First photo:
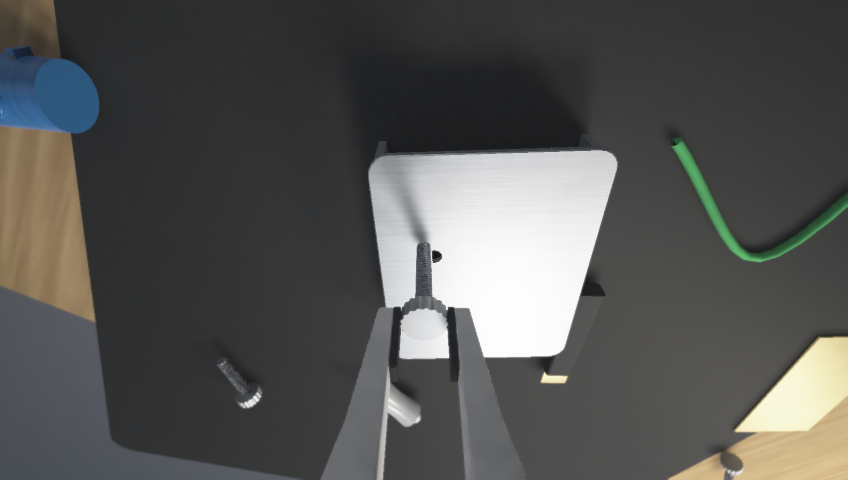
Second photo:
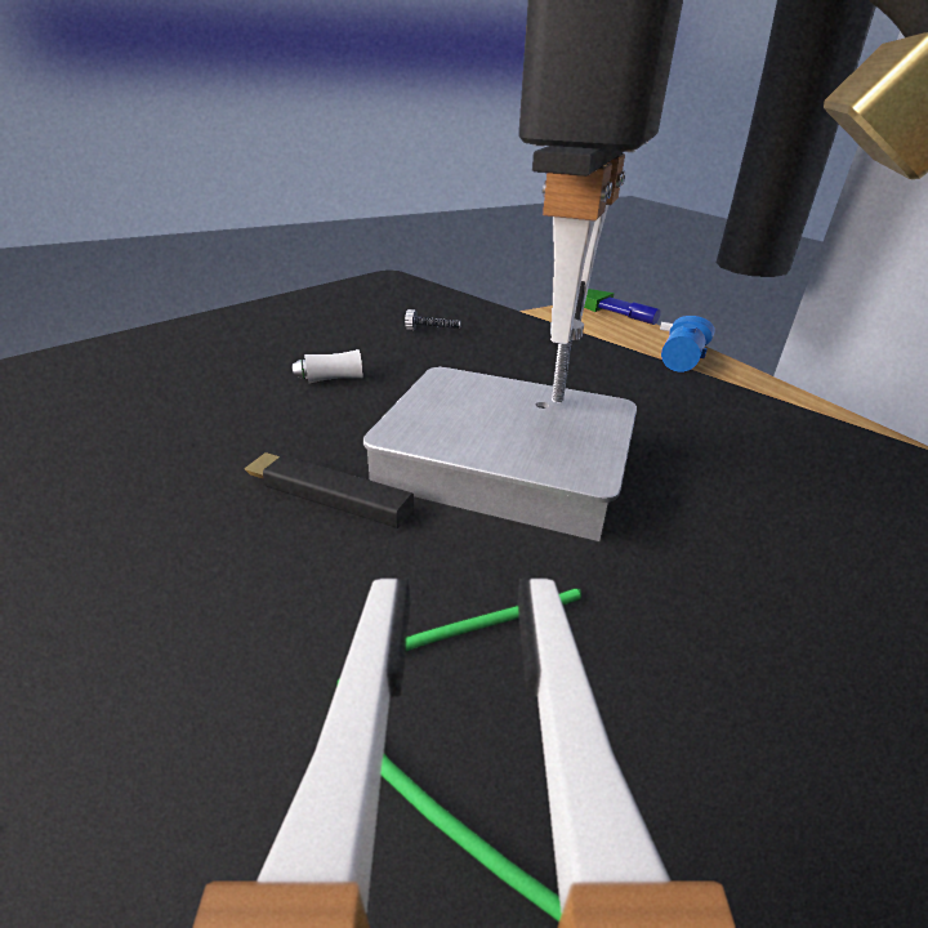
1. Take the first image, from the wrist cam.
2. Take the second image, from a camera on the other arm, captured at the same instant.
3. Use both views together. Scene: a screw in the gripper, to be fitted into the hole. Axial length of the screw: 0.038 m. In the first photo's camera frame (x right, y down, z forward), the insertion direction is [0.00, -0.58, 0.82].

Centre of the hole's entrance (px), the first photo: (434, 256)
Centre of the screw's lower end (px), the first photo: (424, 247)
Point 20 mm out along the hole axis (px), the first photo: (435, 292)
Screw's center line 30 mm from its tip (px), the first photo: (424, 305)
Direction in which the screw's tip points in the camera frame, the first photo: [0.00, -0.58, 0.82]
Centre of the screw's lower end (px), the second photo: (557, 400)
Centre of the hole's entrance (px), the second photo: (542, 405)
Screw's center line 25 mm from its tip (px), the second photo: (564, 351)
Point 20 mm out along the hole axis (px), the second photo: (546, 366)
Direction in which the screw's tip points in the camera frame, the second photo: [-0.03, 0.82, 0.57]
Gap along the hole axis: 2.1 mm
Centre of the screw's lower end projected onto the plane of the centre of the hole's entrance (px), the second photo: (556, 403)
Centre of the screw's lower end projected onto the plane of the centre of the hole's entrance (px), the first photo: (424, 244)
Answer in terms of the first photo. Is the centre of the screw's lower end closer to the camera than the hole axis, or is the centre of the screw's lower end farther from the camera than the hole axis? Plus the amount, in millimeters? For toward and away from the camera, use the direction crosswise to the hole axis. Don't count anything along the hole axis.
Closer, 6.3 mm
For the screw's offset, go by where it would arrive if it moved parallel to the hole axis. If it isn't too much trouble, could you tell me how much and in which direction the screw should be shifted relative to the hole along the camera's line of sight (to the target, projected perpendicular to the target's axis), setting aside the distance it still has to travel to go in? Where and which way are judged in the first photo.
6.3 mm away from the camera
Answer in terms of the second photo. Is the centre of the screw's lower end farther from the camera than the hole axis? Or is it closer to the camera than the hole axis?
Farther
